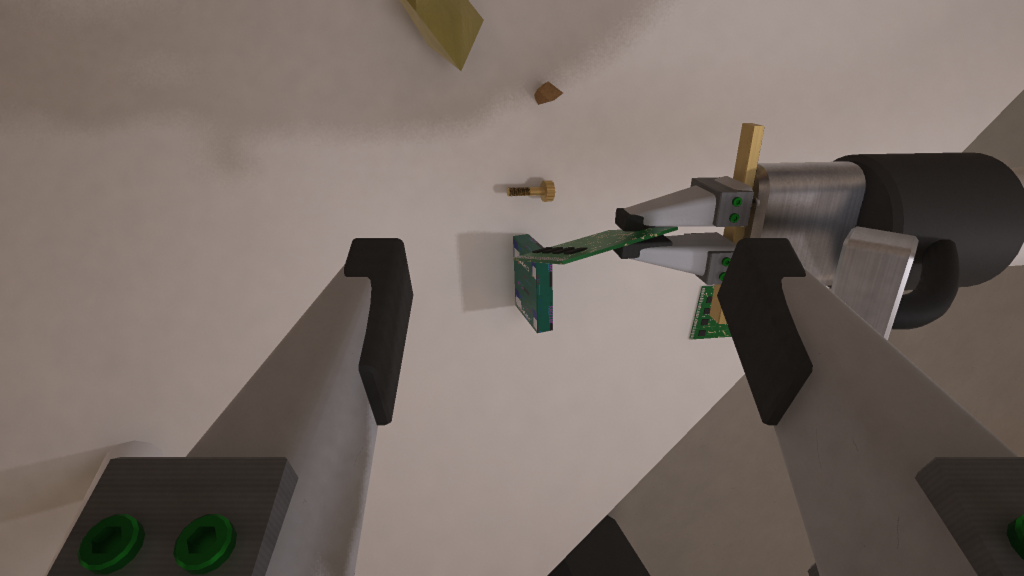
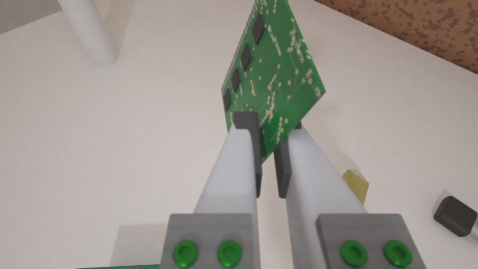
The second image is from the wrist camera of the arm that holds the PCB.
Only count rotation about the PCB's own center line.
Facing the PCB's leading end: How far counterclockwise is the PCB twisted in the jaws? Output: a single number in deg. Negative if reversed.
19
